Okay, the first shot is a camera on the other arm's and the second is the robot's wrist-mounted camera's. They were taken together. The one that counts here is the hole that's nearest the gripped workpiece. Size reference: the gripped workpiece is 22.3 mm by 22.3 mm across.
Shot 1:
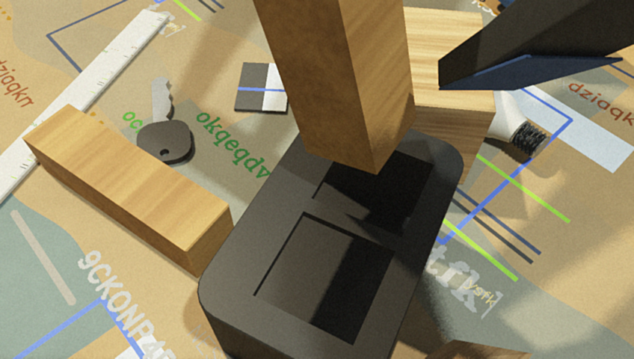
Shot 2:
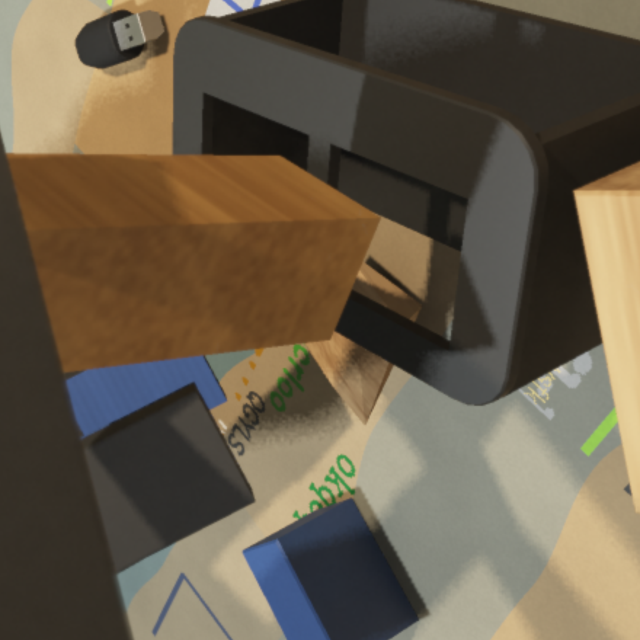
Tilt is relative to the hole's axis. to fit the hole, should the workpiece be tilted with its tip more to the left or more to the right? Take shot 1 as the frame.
left

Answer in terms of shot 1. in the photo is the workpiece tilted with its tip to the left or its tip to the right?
right

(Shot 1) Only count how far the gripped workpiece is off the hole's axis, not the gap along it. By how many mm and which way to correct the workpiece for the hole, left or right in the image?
5.7 mm right

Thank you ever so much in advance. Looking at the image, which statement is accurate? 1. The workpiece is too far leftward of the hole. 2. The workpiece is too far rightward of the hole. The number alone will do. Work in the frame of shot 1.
1

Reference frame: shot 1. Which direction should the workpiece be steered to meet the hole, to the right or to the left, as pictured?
It should be steered to the right.

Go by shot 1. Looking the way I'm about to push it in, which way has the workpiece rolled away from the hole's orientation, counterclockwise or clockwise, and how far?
Clockwise, 7°.

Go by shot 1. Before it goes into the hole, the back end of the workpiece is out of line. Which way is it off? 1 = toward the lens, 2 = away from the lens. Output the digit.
2
